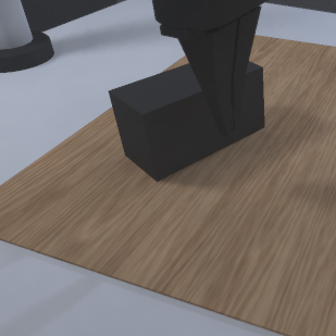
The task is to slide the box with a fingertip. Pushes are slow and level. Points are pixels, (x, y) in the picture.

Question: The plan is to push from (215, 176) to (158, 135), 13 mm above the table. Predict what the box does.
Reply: It slides, and turns clockwise by about 40° (seen from above).
